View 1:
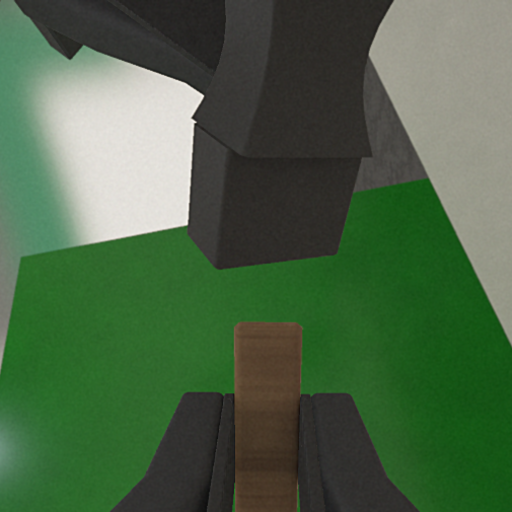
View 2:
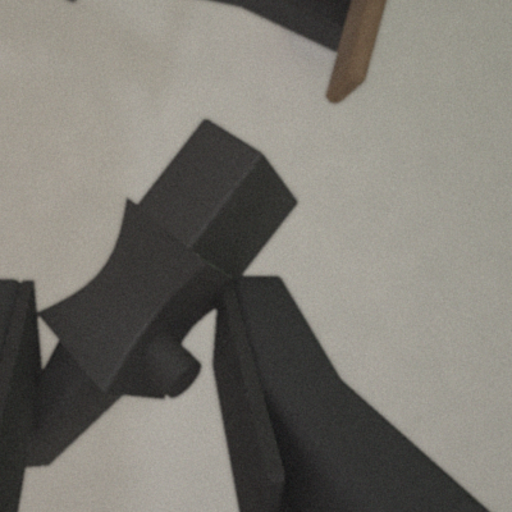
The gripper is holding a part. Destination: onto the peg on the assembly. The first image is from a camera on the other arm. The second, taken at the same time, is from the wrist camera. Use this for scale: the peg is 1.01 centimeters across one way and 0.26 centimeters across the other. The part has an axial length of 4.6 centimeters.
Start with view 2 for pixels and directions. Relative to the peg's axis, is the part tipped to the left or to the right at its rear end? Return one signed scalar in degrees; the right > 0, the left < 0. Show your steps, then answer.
Leading end at x=254, y=161
30 mm back along its center line: x=107, y=351
If it were straight, that would be at x=183, y=401
The difference has a component of 89.8 px to the left
At about 8.27 px/mm, that's 89.8 / 8.27 = 10.9 mm
Its rear end leans asin(10.9 / 30) = 21° that way, so its leading end points to the right
Answer: -21

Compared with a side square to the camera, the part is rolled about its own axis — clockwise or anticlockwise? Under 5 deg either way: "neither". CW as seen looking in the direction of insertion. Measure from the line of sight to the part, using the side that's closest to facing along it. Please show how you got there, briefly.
Across its leading end, its midline runs from x=227, y=144 to x=284, y=180
Square to the camera, that would run from x=224, y=139 to x=285, y=184
So it's rolled about 28° anticlockwise
Answer: Anticlockwise

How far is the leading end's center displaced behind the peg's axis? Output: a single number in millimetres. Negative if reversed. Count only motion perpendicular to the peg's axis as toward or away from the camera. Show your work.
View 2: leading end at x=254, y=161, peg at x=342, y=93
View 1: leading end at x=263, y=245, peg at x=268, y=323
Let g be the gap along the axis, d the offset away from view 2's camera, and s the offset to the right in view 2
s ≈ -8.1 mm
In view 2 it looks 10.4 mm out along the axis: 0.92 g + 0.39 d + 0.02 s = 10.4
In view 1 it looks -0.7 mm across the axis (right is positive): 0.98 d - 0.18 s = -0.7
Solving: g = 12.4 mm, d = -2.2 mm
Answer: -2.2

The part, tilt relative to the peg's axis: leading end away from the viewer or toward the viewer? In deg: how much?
Toward, 5 deg

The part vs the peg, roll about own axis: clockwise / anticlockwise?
Anticlockwise

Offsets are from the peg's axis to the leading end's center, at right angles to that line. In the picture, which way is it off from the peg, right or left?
left

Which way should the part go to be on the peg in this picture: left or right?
right

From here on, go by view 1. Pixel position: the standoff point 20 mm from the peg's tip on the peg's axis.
x=270, y=184

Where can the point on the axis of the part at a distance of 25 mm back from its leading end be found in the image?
x=301, y=10

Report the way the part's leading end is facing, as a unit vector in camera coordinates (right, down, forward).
[-0.16, 0.83, 0.54]

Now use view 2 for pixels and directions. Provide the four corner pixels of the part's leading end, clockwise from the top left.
x=203, y=115, x=264, y=153, x=300, y=203, x=247, y=168

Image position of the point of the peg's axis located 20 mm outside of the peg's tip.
x=301, y=240

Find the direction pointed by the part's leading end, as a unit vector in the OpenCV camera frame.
[0.61, -0.79, 0.00]

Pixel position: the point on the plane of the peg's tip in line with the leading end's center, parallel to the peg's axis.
x=281, y=71

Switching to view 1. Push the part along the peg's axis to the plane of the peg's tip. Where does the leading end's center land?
x=262, y=340

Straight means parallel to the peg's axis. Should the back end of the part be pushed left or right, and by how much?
Left, 8°

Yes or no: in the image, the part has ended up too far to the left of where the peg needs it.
Yes

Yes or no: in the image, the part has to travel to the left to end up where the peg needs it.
No
